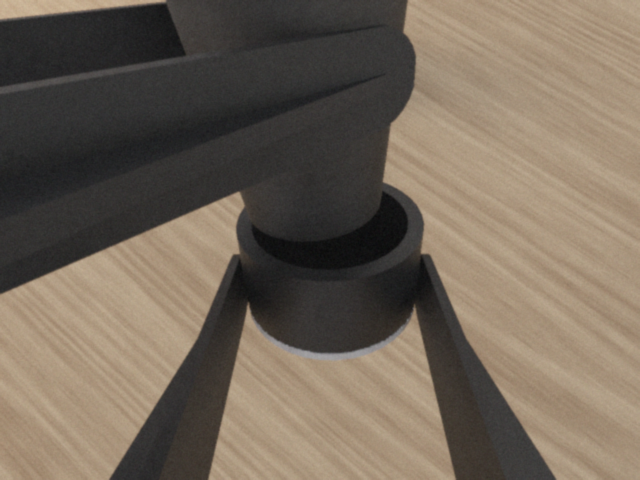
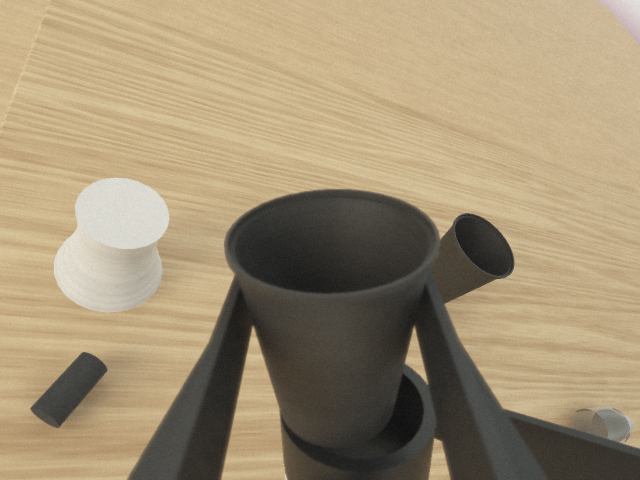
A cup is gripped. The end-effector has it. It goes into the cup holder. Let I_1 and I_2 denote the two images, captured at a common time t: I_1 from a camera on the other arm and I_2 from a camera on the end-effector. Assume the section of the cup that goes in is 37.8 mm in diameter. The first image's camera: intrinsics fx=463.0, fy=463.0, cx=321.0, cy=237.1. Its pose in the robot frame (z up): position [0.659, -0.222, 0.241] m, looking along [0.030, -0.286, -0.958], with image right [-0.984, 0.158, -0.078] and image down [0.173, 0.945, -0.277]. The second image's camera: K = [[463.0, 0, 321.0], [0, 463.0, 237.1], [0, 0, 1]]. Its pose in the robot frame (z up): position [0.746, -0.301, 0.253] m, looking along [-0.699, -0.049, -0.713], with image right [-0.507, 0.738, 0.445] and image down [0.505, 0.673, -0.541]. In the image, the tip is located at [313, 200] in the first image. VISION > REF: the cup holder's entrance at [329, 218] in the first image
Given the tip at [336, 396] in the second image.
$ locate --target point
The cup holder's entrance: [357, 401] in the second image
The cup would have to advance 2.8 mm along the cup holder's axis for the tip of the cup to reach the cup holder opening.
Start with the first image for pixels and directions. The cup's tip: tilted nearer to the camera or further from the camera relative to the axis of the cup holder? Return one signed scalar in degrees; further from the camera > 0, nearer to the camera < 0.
1
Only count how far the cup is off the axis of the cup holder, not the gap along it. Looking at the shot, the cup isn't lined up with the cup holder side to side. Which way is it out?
Left
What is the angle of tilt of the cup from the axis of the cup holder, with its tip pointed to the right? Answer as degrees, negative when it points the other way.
3
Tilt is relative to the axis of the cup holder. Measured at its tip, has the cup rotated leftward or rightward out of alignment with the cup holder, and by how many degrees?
Rightward, 3°
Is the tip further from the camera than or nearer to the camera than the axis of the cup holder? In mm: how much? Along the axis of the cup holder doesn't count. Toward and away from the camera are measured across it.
further, 5.5 mm
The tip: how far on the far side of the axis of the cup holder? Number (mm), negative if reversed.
5.5
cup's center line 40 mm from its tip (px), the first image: [296, 55]
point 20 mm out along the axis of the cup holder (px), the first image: [327, 153]
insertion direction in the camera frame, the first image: [0.03, 0.80, 0.60]
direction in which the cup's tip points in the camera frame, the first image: [0.09, 0.79, 0.61]
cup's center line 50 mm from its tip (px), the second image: [332, 270]
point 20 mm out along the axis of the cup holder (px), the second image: [358, 355]
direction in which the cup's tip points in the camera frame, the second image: [0.04, 0.87, 0.50]
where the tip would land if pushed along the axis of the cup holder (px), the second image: [336, 403]
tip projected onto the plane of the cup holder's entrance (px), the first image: [314, 208]
